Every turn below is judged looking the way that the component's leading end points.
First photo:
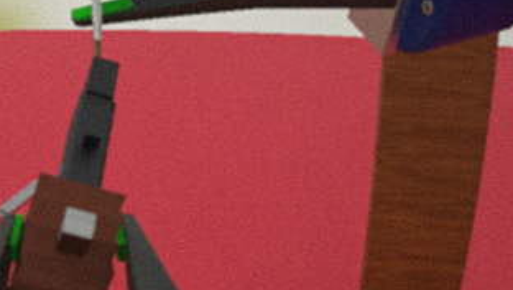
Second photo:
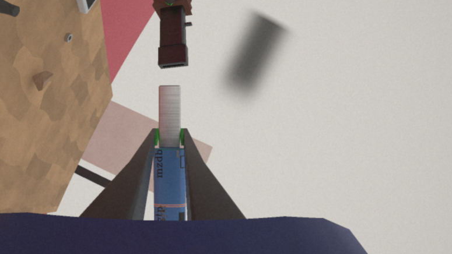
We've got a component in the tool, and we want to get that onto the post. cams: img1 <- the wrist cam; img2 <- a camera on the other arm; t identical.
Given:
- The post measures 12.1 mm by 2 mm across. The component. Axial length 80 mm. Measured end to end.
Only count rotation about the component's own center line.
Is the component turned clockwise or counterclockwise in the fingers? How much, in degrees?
Clockwise, 14°
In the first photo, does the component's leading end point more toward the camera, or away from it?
Away
